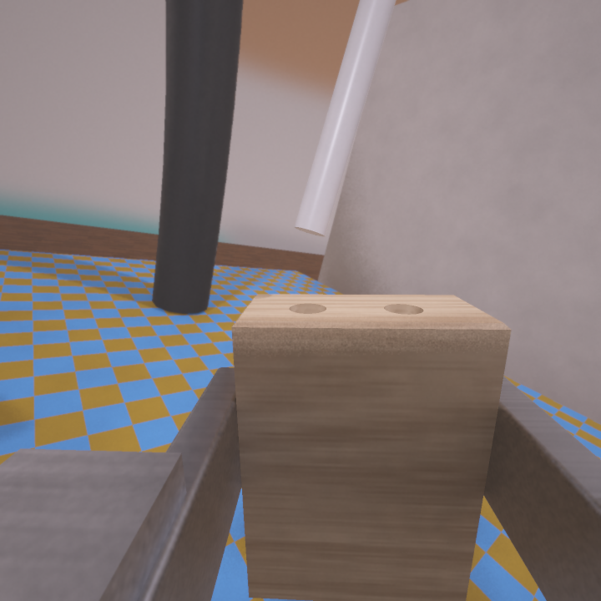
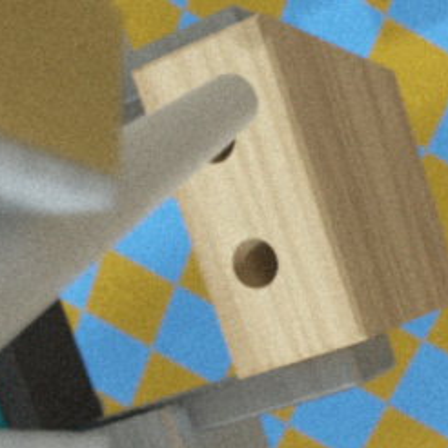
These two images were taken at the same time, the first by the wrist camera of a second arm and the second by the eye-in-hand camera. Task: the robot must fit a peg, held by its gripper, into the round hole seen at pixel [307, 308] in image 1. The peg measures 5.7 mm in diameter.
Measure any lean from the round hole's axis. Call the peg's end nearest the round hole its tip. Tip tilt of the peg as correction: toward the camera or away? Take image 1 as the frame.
As correction, the tip should be tilted 9° away from the camera.
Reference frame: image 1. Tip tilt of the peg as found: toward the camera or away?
As found, the tip is tilted 9° toward the camera.
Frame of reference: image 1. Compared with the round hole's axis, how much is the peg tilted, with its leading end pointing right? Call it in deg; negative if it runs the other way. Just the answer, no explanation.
-17
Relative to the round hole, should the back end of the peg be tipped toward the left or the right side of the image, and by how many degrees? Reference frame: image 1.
Toward the left side, 17 degrees
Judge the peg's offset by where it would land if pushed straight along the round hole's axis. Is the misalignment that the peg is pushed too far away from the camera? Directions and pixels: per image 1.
Yes
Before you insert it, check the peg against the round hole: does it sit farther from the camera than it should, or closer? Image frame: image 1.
Farther
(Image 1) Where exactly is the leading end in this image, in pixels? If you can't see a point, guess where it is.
(309, 231)
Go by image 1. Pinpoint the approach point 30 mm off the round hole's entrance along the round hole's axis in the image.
(307, 97)
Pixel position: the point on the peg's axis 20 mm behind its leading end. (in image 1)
(343, 116)
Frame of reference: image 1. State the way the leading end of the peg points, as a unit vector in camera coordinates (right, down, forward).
[-0.28, 0.95, 0.11]
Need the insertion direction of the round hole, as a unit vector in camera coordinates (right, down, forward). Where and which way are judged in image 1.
[0.01, 0.97, 0.25]
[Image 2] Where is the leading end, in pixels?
(230, 102)
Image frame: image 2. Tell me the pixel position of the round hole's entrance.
(212, 137)
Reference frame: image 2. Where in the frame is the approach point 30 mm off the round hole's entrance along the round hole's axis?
(54, 115)
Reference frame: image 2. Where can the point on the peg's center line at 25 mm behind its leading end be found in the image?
(169, 146)
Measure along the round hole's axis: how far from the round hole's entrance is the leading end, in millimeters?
11.6 mm
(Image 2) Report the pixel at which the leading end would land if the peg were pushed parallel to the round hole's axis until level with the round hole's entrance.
(276, 112)
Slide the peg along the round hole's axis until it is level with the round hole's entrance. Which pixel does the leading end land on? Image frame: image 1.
(309, 295)
